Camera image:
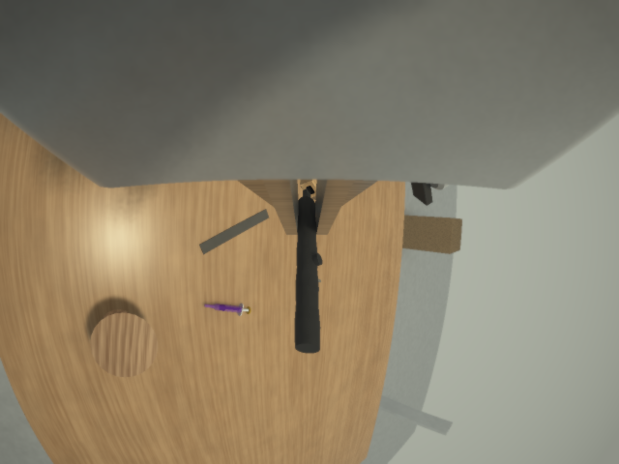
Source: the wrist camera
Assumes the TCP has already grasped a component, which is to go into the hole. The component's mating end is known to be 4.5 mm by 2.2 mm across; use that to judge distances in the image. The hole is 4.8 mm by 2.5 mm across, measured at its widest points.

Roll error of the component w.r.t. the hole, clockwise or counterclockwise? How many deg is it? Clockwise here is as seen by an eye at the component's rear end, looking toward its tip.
Can't tell exactly from this view: somewhere between 3° clockwise and 28° counterclockwise. I'd look again from closer, or from another side.
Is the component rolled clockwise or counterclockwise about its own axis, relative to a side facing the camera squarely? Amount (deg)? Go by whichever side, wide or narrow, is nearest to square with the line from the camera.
Can't tell exactly from this view: probably between 2° counterclockwise and 33° counterclockwise. A closer look or another angle would help.
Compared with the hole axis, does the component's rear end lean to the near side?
yes
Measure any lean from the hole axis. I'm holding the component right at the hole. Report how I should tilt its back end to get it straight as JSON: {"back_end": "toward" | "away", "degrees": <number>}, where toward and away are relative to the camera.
{"back_end": "away", "degrees": 4}
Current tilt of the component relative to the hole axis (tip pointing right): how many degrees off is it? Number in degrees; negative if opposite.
-4
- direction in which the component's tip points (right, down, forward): [-0.01, -0.70, 0.72]
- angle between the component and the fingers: 59°
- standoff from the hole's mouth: 1.4 mm
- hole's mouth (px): (310,190)
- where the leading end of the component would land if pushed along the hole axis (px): (307,190)
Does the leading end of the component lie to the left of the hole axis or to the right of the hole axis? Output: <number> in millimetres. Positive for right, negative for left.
-1.5
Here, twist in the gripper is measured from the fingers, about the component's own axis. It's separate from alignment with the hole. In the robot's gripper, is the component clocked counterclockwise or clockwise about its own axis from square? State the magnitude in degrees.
Hard to tell from this view: somewhere between 13° counterclockwise and 44° counterclockwise. I'd look again from closer, or from another side.
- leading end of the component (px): (306,192)
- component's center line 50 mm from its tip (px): (307,282)
